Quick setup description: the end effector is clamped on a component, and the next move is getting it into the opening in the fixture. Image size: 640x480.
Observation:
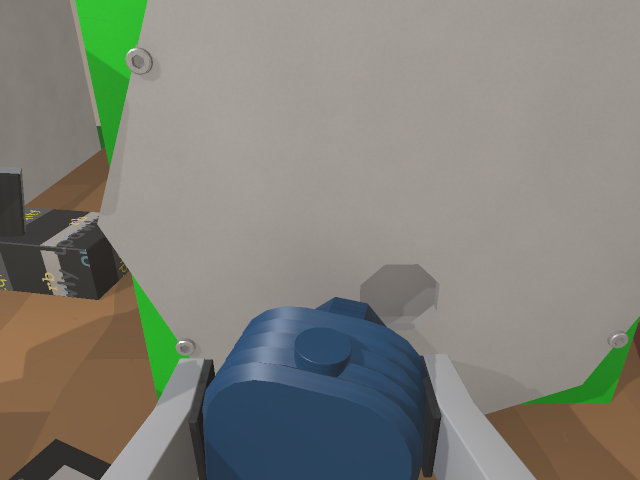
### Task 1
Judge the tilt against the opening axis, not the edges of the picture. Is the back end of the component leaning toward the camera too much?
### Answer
Yes
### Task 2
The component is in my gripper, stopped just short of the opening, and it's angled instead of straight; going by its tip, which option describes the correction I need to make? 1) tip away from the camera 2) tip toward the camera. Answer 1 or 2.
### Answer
2
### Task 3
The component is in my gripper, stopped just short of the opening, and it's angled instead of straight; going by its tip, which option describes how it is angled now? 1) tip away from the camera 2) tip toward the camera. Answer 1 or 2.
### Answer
1
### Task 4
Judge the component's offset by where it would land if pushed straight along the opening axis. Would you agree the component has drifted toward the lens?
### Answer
No
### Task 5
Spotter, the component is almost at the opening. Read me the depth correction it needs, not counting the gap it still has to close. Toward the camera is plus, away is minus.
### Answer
+0.8 mm
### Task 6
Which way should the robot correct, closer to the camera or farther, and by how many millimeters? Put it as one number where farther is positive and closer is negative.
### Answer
-0.8 mm
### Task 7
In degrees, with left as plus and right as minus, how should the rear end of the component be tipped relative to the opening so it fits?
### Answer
-14°
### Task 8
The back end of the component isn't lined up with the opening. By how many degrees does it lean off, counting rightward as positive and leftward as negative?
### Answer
-14°
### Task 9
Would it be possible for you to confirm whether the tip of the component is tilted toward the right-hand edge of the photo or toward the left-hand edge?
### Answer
It is tilted toward the right-hand edge.
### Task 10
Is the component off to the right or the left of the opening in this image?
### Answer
The left
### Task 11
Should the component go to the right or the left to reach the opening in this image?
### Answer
The right
